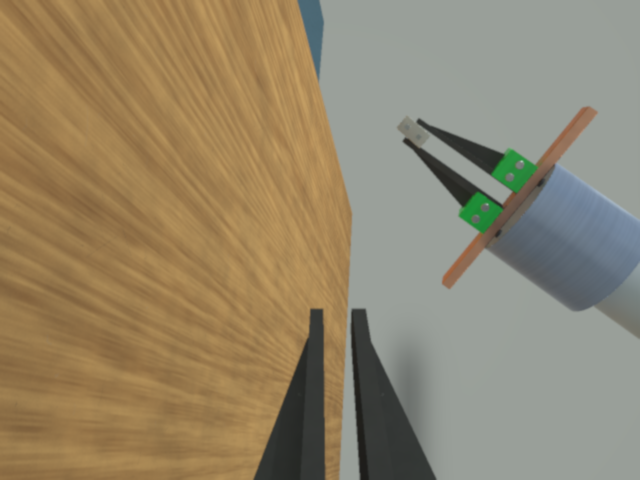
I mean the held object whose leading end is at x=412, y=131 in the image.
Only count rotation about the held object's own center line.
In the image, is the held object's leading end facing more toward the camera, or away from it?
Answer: toward
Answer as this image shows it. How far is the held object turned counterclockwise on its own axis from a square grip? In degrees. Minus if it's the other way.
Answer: -6
